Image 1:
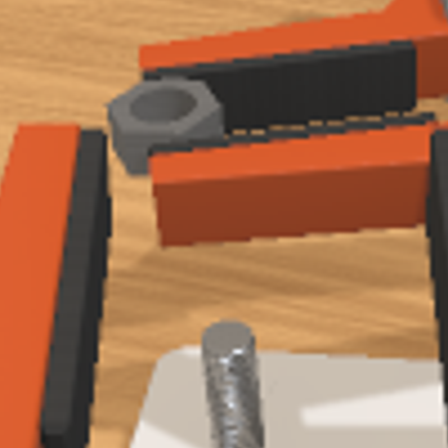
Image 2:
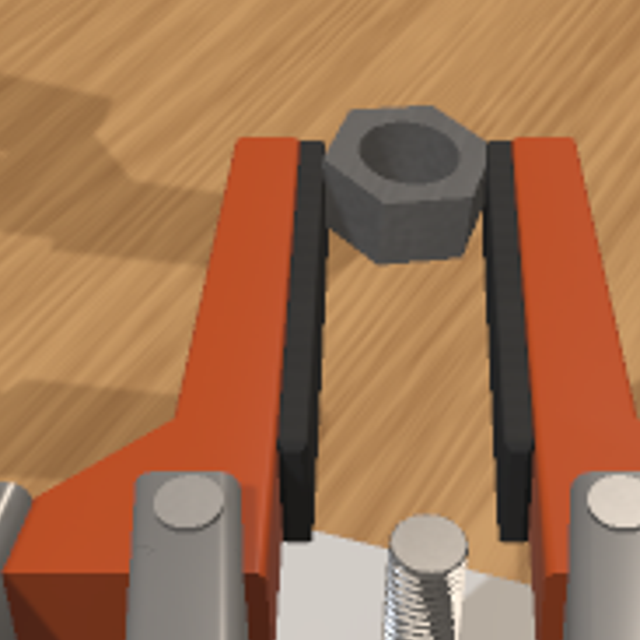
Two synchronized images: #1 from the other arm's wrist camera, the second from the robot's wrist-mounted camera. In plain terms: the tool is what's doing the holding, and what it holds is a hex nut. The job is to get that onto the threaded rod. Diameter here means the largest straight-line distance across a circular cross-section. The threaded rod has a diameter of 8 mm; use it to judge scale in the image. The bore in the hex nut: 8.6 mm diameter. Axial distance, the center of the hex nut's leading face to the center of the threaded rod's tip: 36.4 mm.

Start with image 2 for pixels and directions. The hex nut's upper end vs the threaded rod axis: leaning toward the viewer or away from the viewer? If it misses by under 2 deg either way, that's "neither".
neither
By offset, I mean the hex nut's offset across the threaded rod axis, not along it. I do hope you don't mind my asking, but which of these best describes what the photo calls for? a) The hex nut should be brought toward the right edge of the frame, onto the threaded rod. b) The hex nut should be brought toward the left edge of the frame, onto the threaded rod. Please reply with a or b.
a
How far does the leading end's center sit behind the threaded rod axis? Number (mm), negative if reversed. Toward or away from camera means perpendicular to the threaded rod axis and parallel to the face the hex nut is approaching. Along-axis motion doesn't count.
+5
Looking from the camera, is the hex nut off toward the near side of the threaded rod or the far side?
Far side
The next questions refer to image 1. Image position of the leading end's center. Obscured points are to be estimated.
(168, 151)
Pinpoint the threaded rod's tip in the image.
(227, 336)
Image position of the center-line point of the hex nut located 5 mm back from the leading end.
(164, 117)
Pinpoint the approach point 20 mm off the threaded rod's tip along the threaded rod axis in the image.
(215, 225)
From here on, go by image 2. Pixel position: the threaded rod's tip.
(429, 542)
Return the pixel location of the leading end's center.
(400, 215)
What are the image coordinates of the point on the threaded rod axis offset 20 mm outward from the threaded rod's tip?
(444, 395)
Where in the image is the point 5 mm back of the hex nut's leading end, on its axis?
(407, 169)
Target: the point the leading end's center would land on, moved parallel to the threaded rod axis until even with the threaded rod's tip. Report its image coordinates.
(379, 501)
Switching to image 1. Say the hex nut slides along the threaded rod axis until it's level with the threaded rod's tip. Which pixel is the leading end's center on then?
(195, 363)
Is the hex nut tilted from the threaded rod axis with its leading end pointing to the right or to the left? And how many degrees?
0 deg
